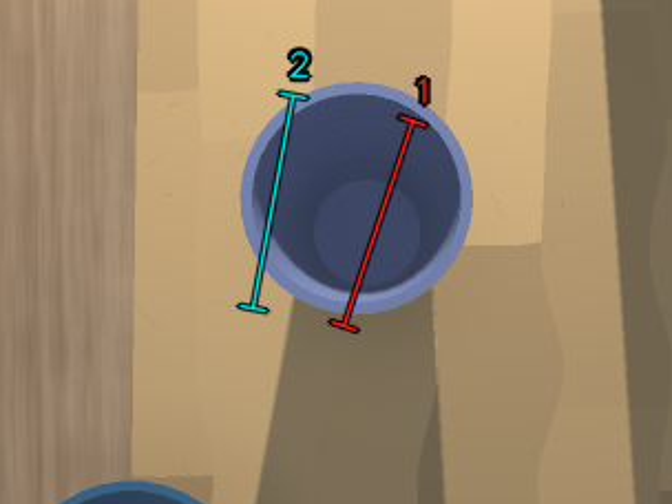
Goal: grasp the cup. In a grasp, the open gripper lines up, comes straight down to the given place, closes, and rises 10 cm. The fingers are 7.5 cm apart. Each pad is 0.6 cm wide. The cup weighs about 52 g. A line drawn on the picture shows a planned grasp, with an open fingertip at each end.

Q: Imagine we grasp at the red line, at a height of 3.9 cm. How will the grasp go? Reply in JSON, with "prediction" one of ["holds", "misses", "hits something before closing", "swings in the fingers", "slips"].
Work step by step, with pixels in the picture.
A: Open fingertips: (343, 326) and (412, 121)
Way in: clear.
The fingers overlap it by 4.4 cm from their tips.
Width at the pads: 6.6 cm
Once gripped, the pads press on it head-on.
Weight: about 52 g
Center of mass: (363, 219), 0.6 cm horizontally from the middle of where it's gripped
The pads can hold that.
Answer: {"prediction": "holds"}
